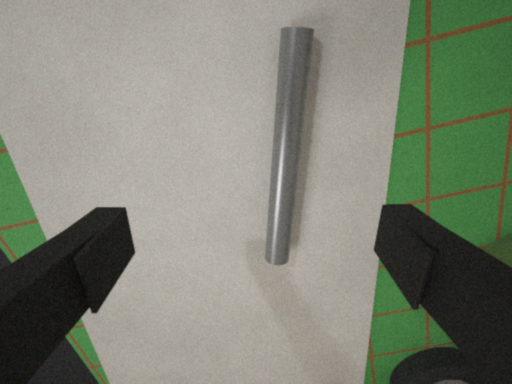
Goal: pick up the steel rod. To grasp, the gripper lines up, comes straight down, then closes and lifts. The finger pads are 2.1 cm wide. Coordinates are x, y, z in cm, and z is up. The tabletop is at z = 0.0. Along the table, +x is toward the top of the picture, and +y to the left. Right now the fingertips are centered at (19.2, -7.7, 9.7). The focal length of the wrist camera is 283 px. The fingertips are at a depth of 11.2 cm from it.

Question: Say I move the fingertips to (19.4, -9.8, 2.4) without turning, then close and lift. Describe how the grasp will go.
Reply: The fingers miss it, and close on air.

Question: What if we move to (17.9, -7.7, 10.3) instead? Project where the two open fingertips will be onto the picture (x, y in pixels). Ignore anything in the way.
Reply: (131, 264) and (377, 261)

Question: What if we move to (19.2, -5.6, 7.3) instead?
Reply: (107, 203) and (312, 201)
